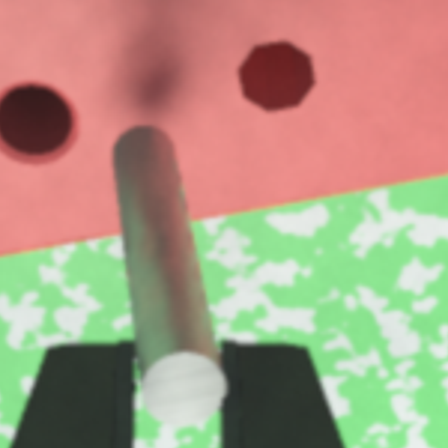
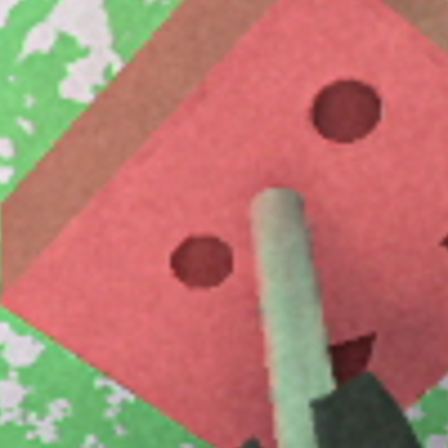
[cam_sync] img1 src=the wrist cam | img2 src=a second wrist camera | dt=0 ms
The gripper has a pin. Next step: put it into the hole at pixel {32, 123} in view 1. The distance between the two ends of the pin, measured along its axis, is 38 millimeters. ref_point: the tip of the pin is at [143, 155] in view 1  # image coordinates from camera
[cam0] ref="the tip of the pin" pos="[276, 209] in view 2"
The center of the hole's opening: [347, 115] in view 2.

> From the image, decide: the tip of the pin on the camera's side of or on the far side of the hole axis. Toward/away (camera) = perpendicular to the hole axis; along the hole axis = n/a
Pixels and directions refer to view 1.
camera's side
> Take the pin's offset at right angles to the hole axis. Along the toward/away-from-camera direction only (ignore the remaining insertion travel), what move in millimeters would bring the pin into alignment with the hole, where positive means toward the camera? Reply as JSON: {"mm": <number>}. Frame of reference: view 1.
{"mm": -2}
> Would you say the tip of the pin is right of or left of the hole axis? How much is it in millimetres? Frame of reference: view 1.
right, 9 mm
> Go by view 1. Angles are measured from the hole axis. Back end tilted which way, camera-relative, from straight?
Toward the camera.
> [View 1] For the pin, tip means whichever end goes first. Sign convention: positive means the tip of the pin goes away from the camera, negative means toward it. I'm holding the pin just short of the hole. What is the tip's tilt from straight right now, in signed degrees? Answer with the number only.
7
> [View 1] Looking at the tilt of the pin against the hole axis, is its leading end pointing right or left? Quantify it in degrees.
left, 4°
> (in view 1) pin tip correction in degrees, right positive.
4
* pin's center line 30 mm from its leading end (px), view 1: [172, 327]
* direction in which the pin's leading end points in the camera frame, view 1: [-0.08, -0.51, 0.86]
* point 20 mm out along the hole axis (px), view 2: [377, 219]
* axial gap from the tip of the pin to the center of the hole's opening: 7 mm
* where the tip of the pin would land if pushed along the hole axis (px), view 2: [269, 175]
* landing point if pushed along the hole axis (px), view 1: [145, 117]
